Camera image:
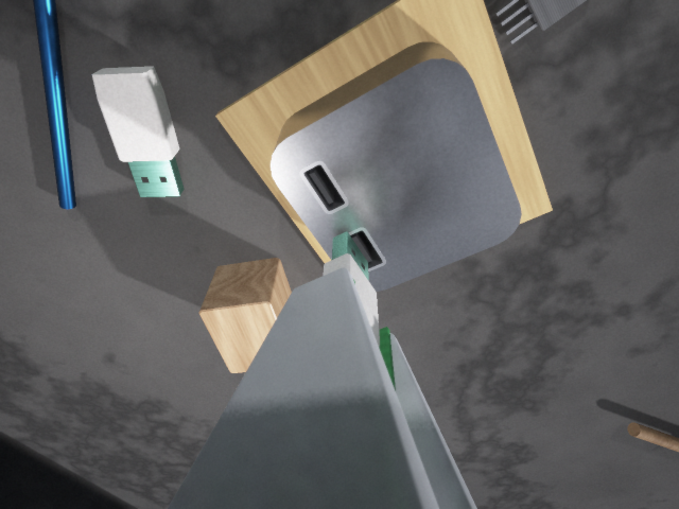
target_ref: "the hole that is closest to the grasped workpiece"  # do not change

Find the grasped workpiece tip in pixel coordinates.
(350, 250)
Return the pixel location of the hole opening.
(365, 250)
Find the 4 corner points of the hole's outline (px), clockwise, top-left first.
(346, 237), (362, 229), (383, 262), (367, 269)
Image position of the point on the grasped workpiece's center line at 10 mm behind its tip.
(350, 273)
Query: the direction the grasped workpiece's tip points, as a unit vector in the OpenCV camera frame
[0.02, -0.59, 0.80]
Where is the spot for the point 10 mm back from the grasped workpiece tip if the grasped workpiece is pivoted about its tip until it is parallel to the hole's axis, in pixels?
(350, 273)
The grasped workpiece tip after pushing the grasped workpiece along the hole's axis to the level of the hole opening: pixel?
(350, 247)
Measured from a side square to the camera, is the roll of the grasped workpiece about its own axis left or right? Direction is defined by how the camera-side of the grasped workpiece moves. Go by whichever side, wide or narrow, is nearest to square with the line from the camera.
left
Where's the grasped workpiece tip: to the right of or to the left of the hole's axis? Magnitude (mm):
left, 4.0 mm
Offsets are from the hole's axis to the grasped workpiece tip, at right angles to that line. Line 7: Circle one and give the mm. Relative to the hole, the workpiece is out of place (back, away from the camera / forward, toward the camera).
Forward, toward the camera, 1.0 mm
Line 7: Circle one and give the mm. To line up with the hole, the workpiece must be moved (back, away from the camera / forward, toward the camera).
Back, away from the camera, 1.0 mm
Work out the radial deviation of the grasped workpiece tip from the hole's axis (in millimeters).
4.1 mm
